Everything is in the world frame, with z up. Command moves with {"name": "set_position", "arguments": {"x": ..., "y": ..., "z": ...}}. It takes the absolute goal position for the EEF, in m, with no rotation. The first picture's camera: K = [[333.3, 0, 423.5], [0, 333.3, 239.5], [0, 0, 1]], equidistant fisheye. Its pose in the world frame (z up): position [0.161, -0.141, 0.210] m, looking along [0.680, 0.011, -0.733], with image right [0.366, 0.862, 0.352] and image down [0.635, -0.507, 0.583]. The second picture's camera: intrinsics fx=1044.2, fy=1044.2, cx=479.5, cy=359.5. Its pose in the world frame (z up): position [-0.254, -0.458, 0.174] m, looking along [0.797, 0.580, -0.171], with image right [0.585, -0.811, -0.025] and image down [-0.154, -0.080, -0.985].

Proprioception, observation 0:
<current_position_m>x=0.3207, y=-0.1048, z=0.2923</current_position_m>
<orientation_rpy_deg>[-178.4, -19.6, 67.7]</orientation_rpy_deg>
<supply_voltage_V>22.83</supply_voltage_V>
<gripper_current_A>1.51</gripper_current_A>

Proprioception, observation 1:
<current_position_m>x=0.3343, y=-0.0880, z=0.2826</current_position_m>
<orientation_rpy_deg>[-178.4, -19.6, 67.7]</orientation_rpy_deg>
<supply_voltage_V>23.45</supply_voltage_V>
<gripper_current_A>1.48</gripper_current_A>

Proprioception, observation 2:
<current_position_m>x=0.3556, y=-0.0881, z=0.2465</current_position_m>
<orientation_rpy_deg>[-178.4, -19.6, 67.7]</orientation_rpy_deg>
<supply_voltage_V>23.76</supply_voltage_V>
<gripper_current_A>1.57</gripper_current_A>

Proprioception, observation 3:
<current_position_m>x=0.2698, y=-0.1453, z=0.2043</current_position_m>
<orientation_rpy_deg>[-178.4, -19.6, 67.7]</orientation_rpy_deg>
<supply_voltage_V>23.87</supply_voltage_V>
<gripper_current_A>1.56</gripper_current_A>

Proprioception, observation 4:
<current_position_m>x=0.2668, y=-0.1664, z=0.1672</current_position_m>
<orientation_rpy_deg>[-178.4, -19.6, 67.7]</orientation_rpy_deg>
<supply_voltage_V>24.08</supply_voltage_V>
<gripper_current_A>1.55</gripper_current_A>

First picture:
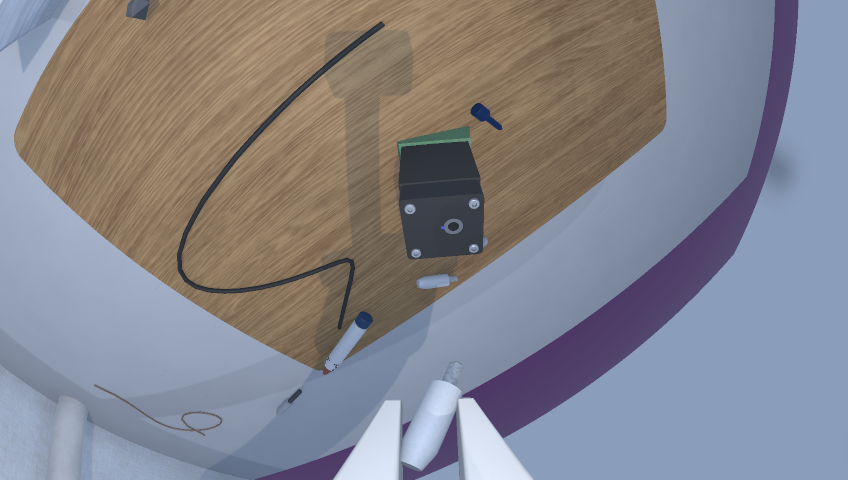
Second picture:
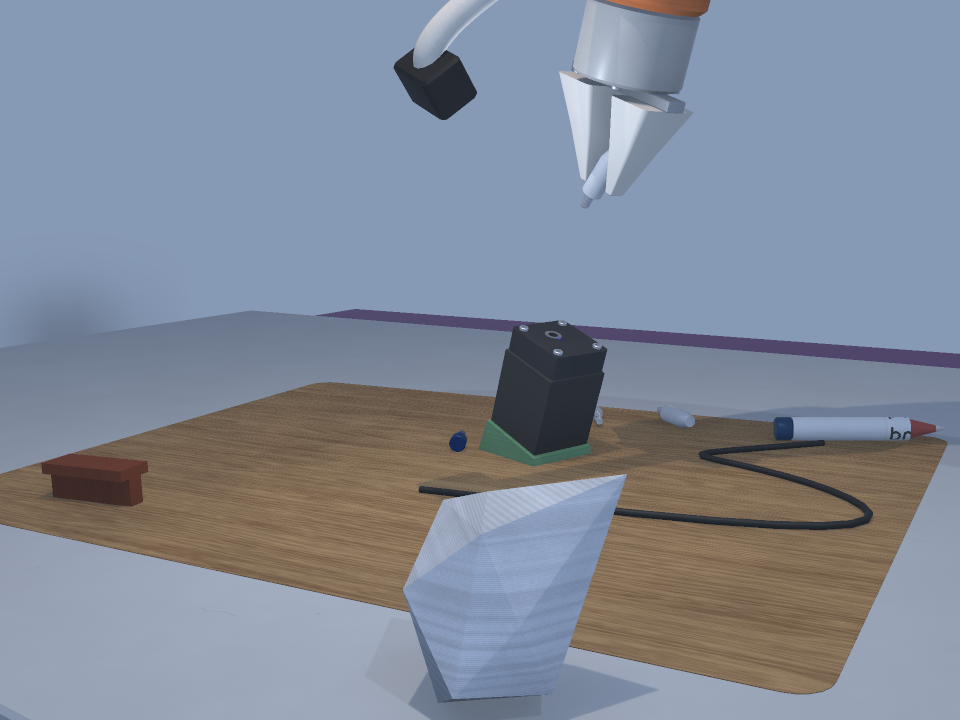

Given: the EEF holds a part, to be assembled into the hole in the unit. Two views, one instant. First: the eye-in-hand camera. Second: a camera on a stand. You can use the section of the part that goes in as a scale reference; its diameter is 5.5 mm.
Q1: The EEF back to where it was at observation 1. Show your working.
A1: Now at x=0.2668, y=-0.1664, z=0.1672
Move by x=0.0675, y=0.0784, z=0.1154
x: 0.2668 + 0.0675 = 0.3343
y: -0.1664 + 0.0784 = -0.0880
z: 0.1672 + 0.1154 = 0.2826
=> {"name": "set_position", "arguments": {"x": 0.3343, "y": -0.0880, "z": 0.2826}}
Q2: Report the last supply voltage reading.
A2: 24.08 V
